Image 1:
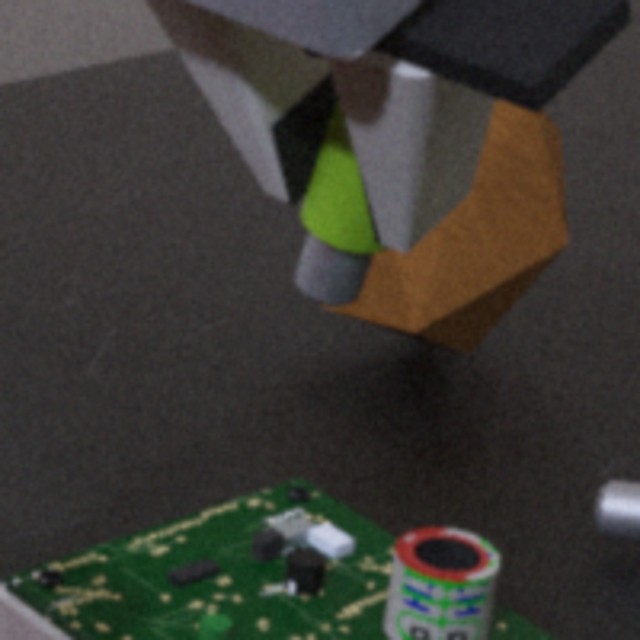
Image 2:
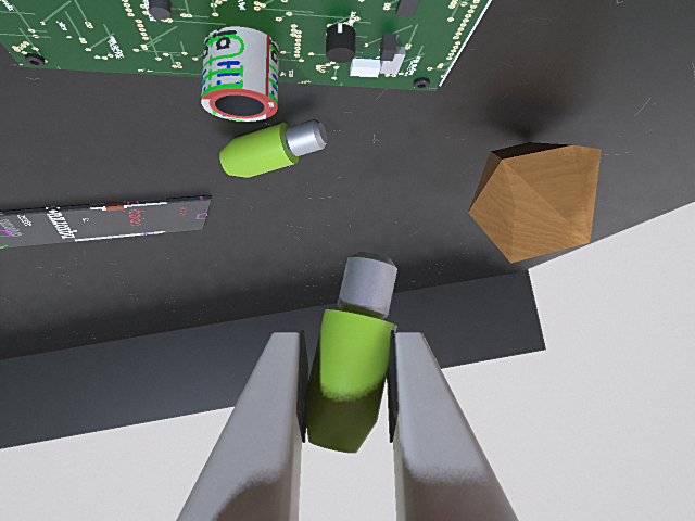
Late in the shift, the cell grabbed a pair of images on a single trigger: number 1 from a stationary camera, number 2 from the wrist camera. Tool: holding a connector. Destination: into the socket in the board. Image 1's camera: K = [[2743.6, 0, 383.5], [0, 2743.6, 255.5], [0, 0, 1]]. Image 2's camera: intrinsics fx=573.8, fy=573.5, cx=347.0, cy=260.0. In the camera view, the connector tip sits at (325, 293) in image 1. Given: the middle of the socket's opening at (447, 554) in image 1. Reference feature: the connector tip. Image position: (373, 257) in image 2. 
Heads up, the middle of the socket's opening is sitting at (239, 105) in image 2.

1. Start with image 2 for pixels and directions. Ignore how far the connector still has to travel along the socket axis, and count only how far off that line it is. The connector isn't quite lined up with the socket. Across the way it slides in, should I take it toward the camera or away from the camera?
away
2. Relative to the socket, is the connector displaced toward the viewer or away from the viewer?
Toward the viewer
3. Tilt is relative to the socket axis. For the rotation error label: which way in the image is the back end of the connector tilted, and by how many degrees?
Left, 13°
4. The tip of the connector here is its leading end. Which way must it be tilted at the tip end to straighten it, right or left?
left
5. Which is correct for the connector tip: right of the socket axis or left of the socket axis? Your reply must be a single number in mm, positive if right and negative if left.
+31.2
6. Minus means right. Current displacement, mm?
-31.2 mm
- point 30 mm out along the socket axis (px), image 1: (471, 395)
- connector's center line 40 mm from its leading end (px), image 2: (334, 438)
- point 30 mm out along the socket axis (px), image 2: (235, 229)
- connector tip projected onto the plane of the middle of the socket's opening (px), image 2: (372, 103)
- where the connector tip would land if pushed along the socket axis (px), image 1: (300, 484)
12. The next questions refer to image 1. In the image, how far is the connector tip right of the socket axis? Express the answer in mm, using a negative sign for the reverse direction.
-26.4
